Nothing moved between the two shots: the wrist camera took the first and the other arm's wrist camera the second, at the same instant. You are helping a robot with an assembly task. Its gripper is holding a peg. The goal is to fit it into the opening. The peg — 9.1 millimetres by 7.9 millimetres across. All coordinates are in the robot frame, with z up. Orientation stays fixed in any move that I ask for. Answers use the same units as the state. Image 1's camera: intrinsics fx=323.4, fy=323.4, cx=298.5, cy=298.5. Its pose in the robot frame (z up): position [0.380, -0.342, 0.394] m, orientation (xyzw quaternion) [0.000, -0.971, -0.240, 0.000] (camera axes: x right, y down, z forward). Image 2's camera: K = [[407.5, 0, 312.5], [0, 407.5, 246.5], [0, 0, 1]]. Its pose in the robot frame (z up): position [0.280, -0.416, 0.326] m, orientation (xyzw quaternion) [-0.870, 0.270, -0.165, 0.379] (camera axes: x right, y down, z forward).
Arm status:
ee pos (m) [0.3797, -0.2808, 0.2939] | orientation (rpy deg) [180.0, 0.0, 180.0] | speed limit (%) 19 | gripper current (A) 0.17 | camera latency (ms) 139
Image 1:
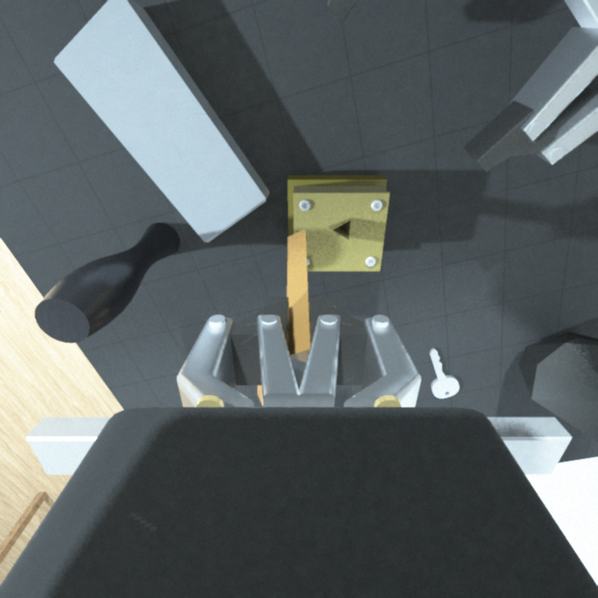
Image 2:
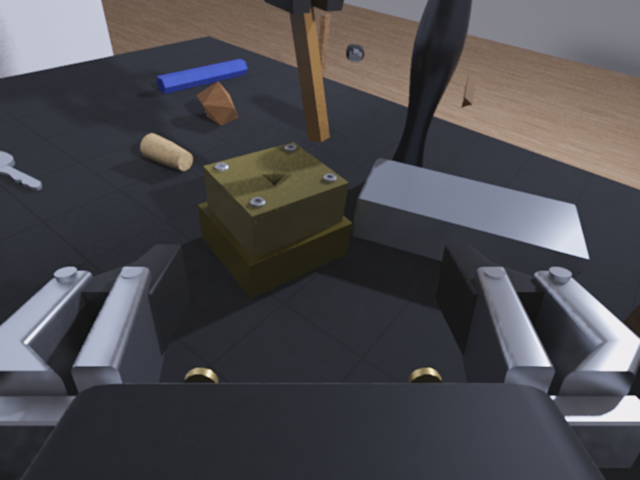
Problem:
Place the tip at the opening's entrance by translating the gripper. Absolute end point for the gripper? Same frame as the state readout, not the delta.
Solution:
[0.3578, -0.2807, 0.2823]
